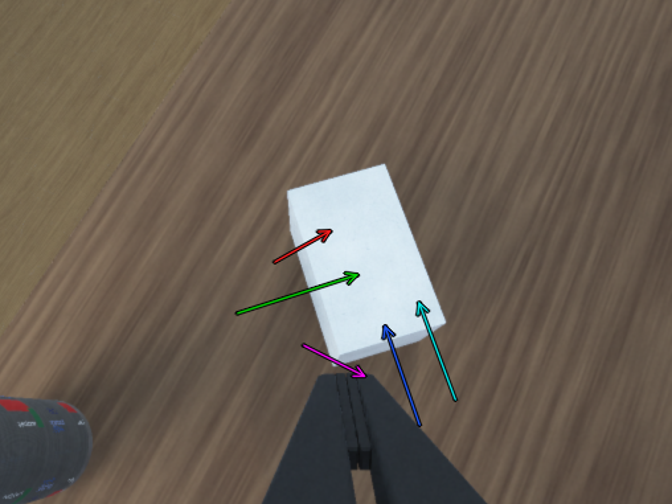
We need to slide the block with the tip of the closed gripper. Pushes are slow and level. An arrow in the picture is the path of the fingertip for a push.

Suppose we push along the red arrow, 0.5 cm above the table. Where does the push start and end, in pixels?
From (274, 262) to (329, 231)

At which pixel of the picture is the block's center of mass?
(357, 270)

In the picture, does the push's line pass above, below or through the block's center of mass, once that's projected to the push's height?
Above it

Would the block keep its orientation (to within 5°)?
No.
